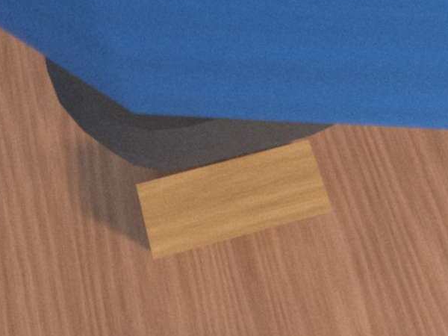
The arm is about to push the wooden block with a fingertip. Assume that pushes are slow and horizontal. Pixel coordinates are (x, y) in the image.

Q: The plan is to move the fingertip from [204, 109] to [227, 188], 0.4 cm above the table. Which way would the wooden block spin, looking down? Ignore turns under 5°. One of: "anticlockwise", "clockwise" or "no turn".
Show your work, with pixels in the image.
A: In the image, it goes mostly down.
The center of mass is at [230, 198].
The push's line passes through the center of mass.
Pushing down, through the center of mass, slides it with almost no turn.
Answer: no turn
